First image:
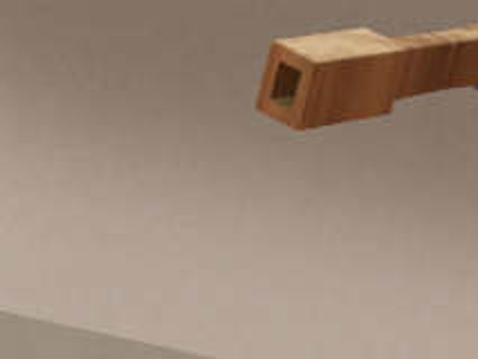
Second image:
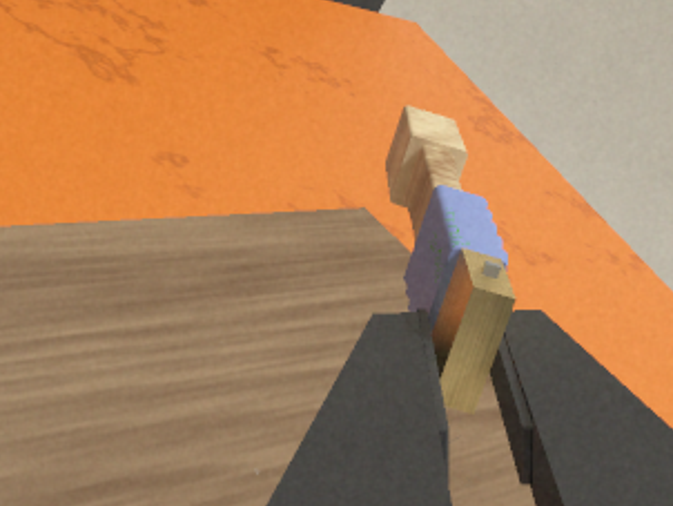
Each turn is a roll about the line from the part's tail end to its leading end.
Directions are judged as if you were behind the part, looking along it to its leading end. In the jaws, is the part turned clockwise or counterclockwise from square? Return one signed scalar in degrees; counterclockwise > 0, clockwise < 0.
-18
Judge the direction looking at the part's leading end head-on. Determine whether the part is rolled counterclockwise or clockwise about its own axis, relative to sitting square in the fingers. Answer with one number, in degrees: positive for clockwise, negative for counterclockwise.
-18
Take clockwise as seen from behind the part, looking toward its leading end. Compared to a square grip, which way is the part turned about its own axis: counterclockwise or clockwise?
Clockwise
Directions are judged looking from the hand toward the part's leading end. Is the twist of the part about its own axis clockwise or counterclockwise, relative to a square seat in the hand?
Clockwise
